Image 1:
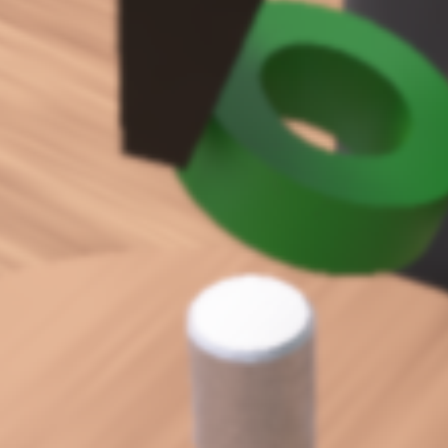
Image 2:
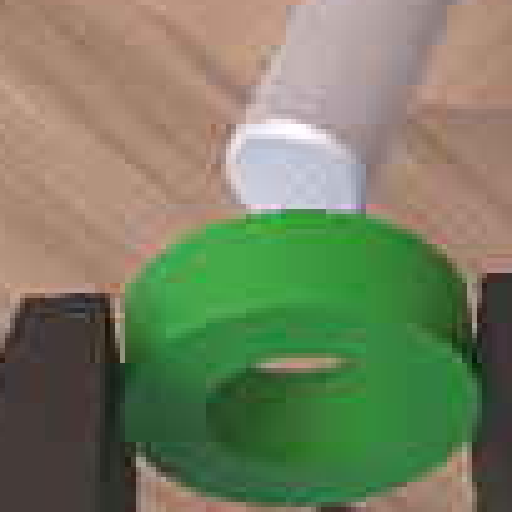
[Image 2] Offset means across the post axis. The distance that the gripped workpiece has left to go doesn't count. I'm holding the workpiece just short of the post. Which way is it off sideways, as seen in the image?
Right.
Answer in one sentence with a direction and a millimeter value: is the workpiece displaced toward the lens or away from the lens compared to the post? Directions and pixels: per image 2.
It is displaced 1.9 mm toward the lens.
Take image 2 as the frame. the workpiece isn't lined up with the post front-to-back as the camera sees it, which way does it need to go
back, away from the camera
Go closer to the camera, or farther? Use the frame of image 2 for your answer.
Farther.
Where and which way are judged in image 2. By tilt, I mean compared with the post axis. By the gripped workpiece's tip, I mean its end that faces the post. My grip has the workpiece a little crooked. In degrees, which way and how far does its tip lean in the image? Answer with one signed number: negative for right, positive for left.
20.9°
